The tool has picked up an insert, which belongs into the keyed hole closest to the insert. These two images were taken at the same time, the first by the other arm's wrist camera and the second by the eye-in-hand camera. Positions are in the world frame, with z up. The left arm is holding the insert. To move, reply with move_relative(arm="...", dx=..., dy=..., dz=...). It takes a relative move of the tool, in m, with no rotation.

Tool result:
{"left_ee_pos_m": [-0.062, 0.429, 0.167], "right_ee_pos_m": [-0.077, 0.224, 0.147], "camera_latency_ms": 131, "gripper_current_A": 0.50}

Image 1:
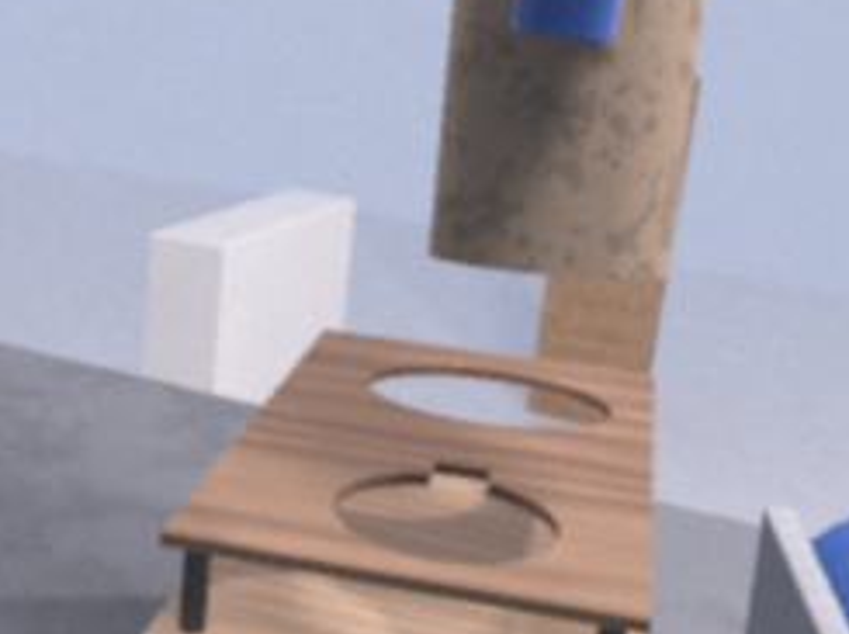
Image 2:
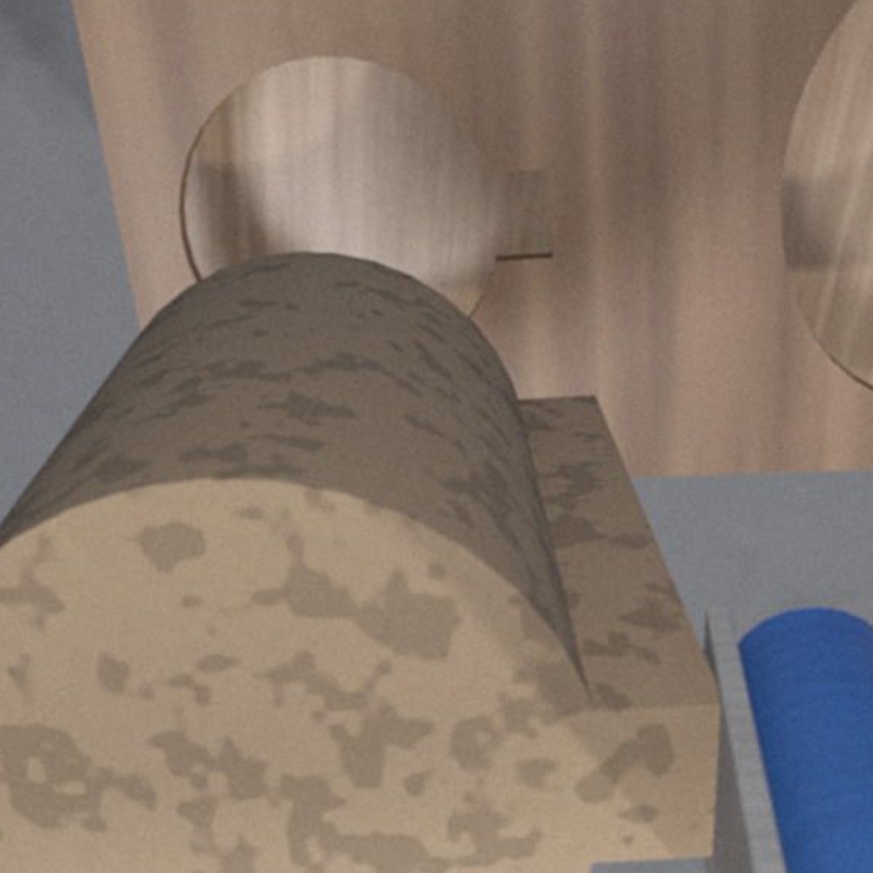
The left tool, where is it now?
[-0.062, 0.429, 0.167]
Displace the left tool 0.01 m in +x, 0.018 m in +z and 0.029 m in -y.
move_relative(arm="left", dx=0.010, dy=-0.029, dz=0.018)
